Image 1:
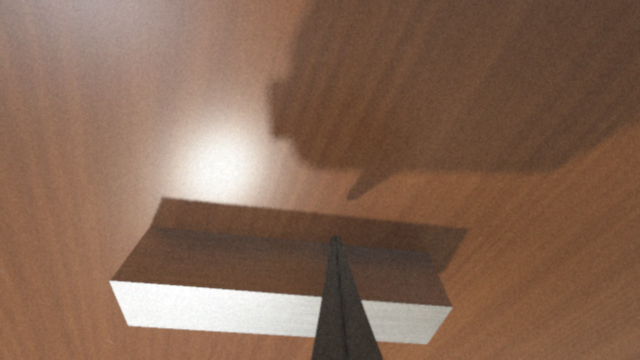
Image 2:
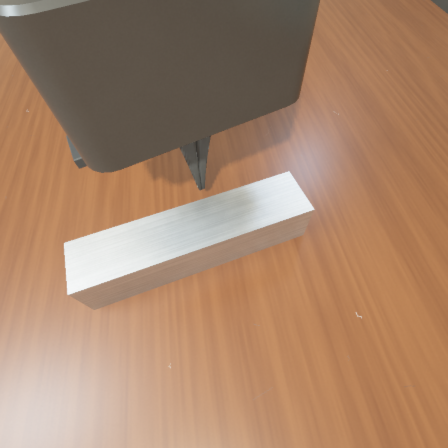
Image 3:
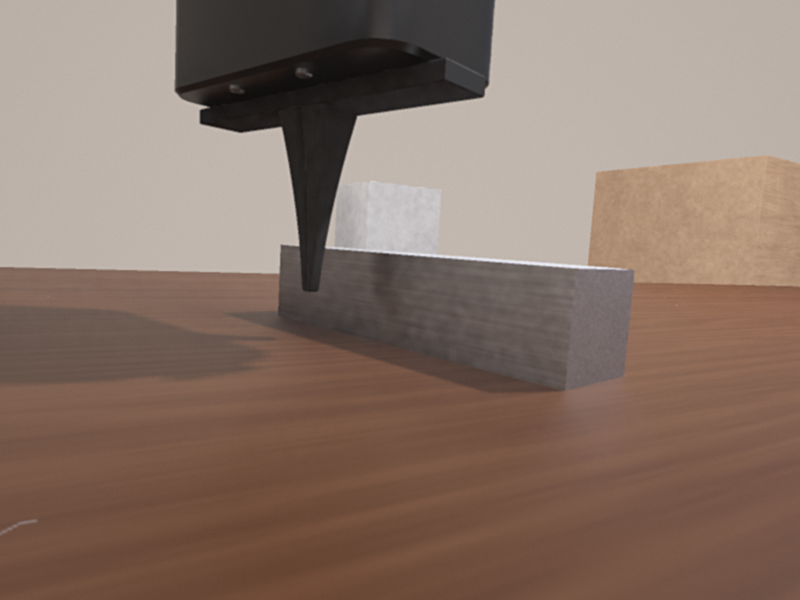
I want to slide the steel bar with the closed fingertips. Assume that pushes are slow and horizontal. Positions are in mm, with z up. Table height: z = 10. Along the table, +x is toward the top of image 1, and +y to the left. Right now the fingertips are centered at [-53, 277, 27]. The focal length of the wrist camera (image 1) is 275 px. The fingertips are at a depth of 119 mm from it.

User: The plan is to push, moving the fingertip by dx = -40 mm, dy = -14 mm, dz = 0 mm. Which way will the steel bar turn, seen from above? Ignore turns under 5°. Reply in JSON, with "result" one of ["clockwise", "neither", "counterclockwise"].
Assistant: {"result": "clockwise"}

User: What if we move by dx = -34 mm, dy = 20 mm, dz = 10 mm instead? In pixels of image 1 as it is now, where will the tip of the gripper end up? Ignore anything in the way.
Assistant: [291, 307]

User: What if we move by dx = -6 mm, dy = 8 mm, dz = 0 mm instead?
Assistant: [317, 248]

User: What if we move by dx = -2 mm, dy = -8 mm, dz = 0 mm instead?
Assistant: [354, 242]
